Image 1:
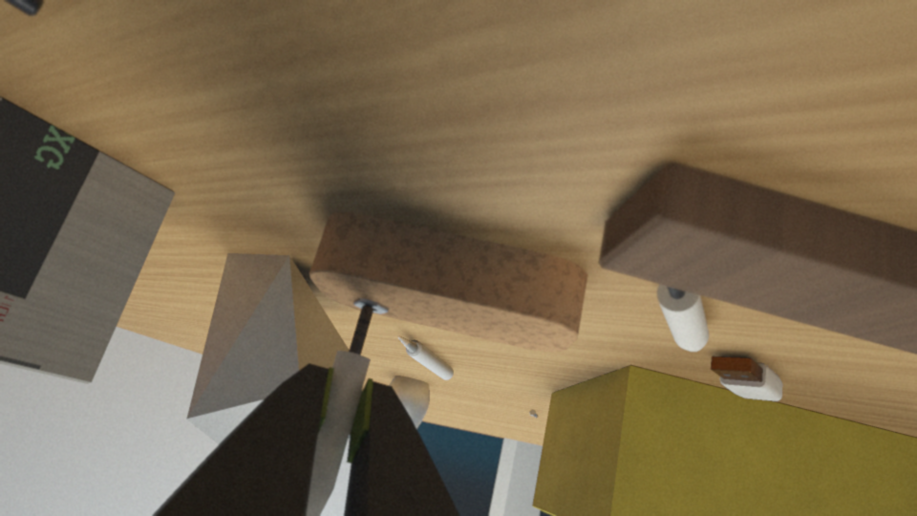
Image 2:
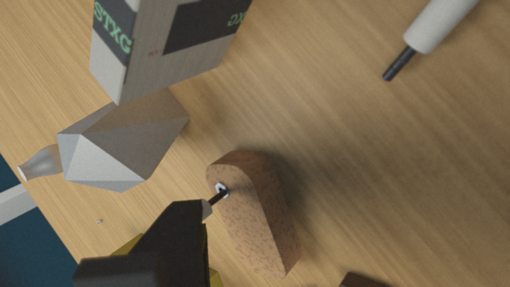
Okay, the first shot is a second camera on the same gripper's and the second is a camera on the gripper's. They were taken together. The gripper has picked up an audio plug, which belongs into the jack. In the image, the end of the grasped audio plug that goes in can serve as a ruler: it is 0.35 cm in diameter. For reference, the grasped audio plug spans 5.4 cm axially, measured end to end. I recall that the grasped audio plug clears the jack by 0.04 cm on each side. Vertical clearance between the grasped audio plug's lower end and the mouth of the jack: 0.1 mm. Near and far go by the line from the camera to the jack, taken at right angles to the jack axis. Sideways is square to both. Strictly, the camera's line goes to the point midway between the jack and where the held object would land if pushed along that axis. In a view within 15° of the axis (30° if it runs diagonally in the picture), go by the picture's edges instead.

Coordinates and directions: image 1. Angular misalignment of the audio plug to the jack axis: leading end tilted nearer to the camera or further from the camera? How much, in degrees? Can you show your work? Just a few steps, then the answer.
If it were straight, the audio plug would be seen about 78° from end-on
It's seen about 78° from end-on
Its tail end leans 78 - 78 = 0°
So: 0°

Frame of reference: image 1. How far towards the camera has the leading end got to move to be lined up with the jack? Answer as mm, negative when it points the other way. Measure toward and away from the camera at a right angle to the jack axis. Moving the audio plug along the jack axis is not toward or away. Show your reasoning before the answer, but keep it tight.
Image 1: leading end at (368, 305), jack at (370, 308)
Image 2: leading end at (225, 191), jack at (221, 190)
Let g be the gap along the axis, d the offset away from image 1's camera, and s the offset to the right in image 1
s ≈ -0.7 mm
In image 1 it looks -0.6 mm out along the axis: 0.98 g + 0.21 d = -0.6
In image 2 it looks 1.5 mm across the axis (down is positive): -0.62 d + 0.79 s = 1.5
Solving: g = 0.1 mm, d = -3.3 mm
So: -3.3
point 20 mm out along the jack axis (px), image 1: (349, 378)
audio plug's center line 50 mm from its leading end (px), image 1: (312, 497)
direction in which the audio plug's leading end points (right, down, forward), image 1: [0.23, -0.91, 0.33]
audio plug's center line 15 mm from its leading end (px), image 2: (204, 207)
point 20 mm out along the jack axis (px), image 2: (192, 212)
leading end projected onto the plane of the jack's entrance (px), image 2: (225, 191)
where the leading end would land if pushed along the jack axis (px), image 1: (368, 305)
